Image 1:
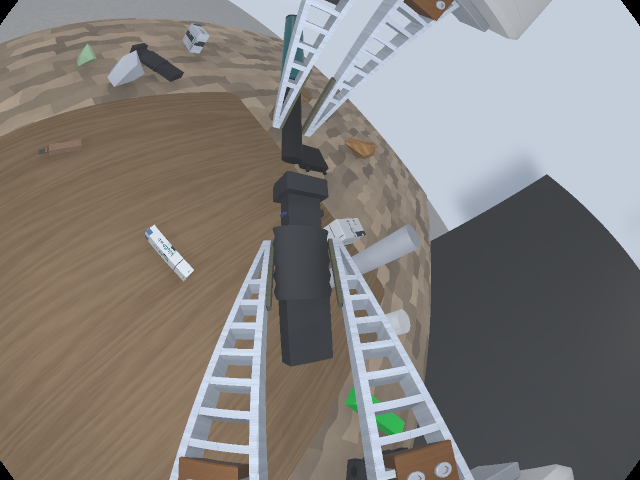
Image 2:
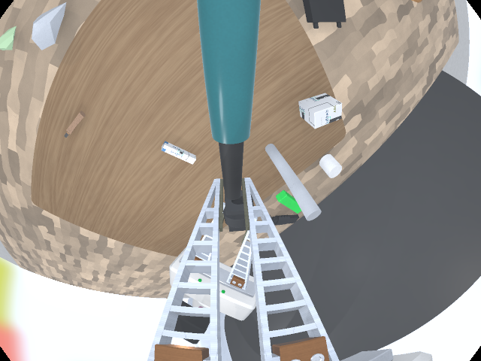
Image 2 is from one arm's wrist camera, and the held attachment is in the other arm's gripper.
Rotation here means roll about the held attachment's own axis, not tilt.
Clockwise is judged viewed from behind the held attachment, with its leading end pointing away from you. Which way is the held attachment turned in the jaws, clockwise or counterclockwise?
clockwise
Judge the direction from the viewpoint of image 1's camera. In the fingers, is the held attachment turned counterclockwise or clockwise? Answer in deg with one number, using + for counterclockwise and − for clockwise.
-29
